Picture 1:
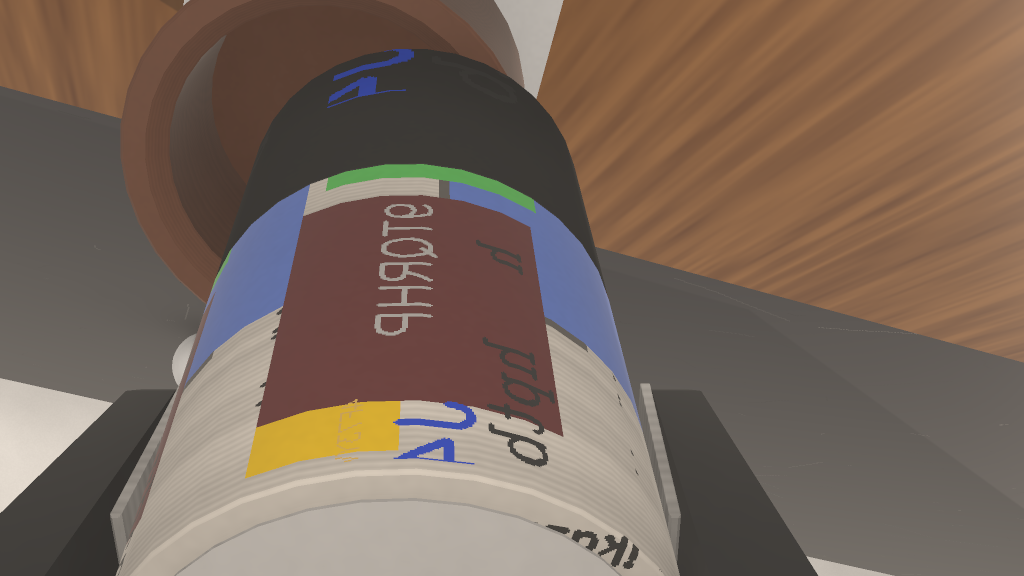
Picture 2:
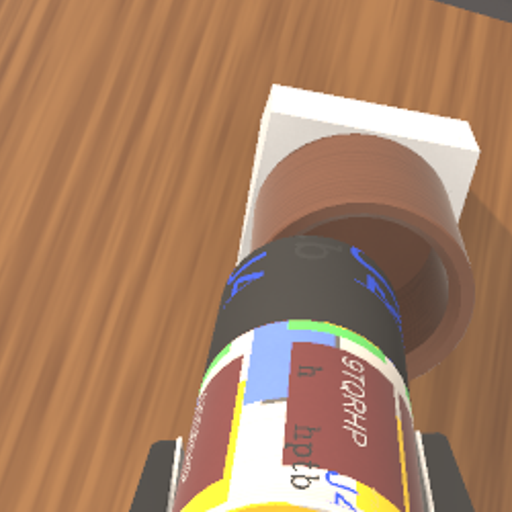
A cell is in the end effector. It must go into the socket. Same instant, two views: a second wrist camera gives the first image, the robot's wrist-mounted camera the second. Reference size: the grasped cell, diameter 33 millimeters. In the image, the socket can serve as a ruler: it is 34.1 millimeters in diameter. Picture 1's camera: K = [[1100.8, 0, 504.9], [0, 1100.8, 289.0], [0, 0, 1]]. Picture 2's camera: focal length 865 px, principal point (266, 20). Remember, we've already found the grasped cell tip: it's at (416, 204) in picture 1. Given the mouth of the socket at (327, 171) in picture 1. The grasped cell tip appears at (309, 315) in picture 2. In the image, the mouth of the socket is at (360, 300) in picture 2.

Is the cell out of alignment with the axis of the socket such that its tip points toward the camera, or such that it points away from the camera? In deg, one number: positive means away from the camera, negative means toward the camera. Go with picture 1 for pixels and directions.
-4

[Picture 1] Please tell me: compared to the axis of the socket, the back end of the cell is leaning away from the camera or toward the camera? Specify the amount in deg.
away, 4°

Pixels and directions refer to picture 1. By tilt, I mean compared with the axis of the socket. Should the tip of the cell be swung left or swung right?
It should be swung right.

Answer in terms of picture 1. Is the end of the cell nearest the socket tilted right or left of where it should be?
left
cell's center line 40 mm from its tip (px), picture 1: (408, 457)
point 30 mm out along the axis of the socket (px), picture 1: (278, 300)
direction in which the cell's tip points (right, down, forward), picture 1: [-0.05, -0.52, 0.85]
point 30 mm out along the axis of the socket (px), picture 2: (373, 421)
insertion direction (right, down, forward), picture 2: [0.03, -0.33, 0.94]
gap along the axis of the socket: 0.006 m
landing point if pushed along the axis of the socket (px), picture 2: (308, 295)
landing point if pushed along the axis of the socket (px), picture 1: (419, 183)
